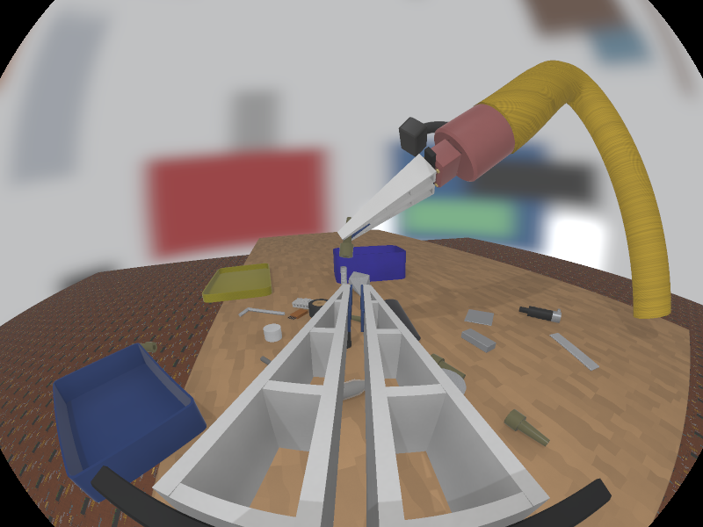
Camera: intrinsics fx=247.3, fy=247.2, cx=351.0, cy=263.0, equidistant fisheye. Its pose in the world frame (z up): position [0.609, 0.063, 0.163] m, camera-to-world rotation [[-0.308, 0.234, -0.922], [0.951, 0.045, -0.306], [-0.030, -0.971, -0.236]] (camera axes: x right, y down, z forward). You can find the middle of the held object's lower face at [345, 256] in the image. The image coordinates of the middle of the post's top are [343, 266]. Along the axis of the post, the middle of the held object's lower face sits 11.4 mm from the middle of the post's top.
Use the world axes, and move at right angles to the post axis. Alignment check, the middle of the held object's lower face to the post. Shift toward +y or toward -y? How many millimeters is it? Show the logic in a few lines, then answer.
Move to the right ≈ -2.8 mm, along [-0.34, 0.94, 0.00]
Move further from the camera ≈ 2.0 mm, along [-0.94, -0.34, 0.00]
y: -2.8 × 0.94 + 2.0 × -0.34 = -3.3 mm
=> 3.3 mm -y

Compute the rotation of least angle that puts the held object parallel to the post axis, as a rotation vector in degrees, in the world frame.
[0, 24, 0]

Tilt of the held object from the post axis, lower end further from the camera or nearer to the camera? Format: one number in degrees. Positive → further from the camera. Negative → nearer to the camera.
-23

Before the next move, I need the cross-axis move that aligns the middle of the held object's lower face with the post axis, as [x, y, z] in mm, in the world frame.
[-1.0, -3.3, 0.0]

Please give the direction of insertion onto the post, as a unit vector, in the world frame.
[0.00, 0.00, -1.00]

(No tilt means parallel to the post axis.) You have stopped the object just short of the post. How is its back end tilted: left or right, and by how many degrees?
Right, 8°

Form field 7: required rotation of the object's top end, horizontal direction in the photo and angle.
Left, 8°
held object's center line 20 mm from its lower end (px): [347, 238]
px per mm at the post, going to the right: 0.9
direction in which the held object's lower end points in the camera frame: [-0.09, 0.98, -0.16]
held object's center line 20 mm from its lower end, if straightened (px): [345, 237]
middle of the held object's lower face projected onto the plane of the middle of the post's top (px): [346, 267]
